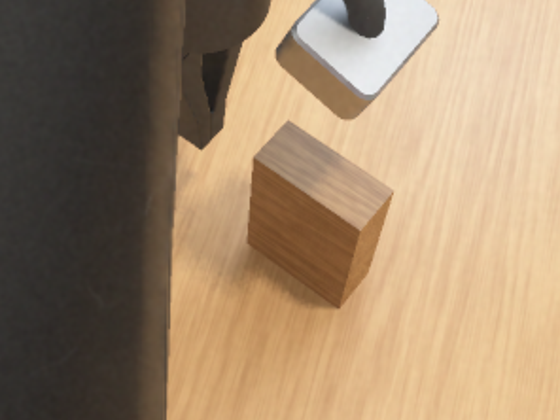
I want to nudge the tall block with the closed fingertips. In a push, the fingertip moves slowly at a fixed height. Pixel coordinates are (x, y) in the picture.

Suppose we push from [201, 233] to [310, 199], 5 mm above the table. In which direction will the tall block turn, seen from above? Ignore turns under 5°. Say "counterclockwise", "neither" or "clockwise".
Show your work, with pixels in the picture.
In the picture, it goes mostly right.
The center of mass is at [314, 219]. Projected to the push's height, it's at [307, 253].
The push's line passes above the center of mass.
Pushing right, above the center of mass, turns it clockwise.
Answer: clockwise
